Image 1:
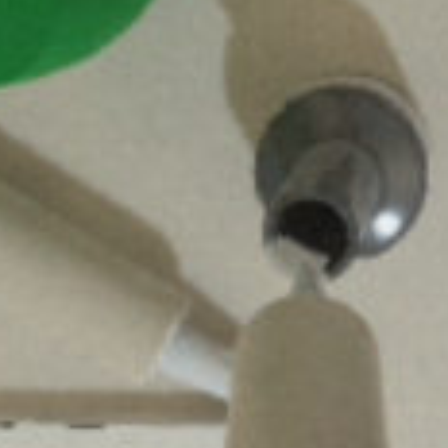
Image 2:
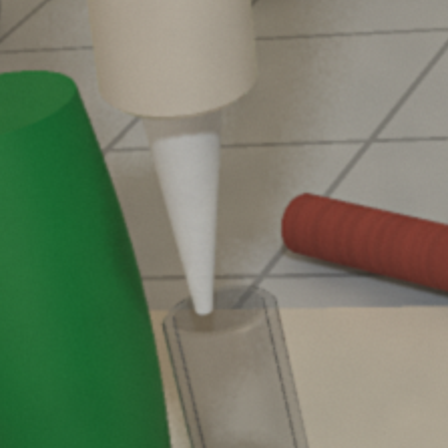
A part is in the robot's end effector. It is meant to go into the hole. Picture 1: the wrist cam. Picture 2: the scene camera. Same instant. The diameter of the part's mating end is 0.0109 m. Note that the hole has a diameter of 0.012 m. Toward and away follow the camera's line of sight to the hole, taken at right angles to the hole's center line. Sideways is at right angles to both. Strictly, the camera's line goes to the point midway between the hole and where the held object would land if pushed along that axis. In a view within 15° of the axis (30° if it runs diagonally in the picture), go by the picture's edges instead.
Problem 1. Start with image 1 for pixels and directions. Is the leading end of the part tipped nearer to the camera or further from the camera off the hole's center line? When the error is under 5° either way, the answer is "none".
none

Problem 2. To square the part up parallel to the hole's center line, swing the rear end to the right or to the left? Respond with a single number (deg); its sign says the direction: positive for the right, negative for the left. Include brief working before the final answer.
Leading end at (307, 269)
50 mm back along its center line: (306, 423)
If it were straight, that would be at (247, 395)
The difference has a component of 65.2 px to the right
At about 8.28 px/mm, that's 65.2 / 8.28 = 7.9 mm
Its rear end leans asin(7.9 / 50) = 9° that way, so its leading end points to the left
Answer: -9

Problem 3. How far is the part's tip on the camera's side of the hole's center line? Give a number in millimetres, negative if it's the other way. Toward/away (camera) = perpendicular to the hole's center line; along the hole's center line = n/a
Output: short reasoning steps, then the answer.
Image 1: leading end at (307, 269), hole at (309, 237)
Image 2: leading end at (203, 309), hole at (218, 310)
Let g be the gap along the axis, d the offset away from image 1's camera, and s the offset to the right in image 1
s ≈ 1.7 mm
In image 1 it looks 4.4 mm out along the axis: 0.31 g + 0.95 d - 0.01 s = 4.4
In image 2 it looks 0.6 mm out along the axis: 0.91 g - 0.27 d - 0.32 s = 0.6
Solving: g = 2.4 mm, d = 3.9 mm
Answer: -3.9
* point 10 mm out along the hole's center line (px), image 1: (300, 257)
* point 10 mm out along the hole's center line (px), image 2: (202, 241)
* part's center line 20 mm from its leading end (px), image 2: (188, 172)
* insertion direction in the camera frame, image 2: [0.18, 0.91, 0.37]
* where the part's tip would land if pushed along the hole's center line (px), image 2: (207, 326)
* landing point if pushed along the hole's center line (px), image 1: (309, 264)
